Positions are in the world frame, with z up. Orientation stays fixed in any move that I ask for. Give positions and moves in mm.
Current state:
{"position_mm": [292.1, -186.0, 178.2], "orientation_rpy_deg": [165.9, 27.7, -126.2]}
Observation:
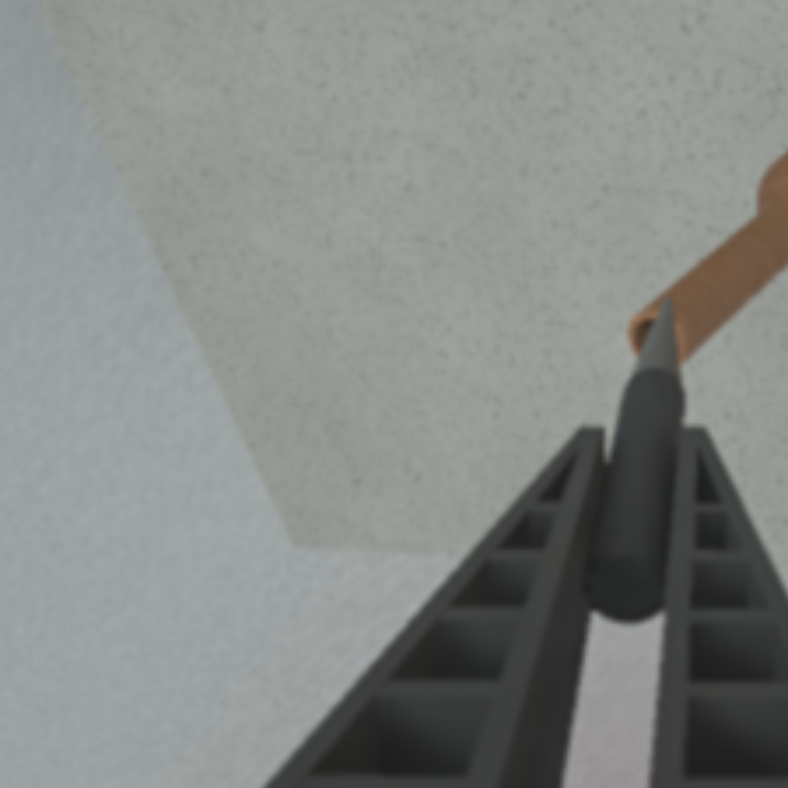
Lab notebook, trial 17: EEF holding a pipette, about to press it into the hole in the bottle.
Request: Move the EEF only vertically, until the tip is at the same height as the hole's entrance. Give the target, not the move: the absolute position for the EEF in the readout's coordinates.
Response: [292.1, -186.0, 175.1]

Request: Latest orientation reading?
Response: [165.9, 27.7, -126.2]

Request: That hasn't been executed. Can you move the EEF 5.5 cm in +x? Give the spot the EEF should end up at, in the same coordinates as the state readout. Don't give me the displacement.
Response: [347.1, -186.0, 178.2]
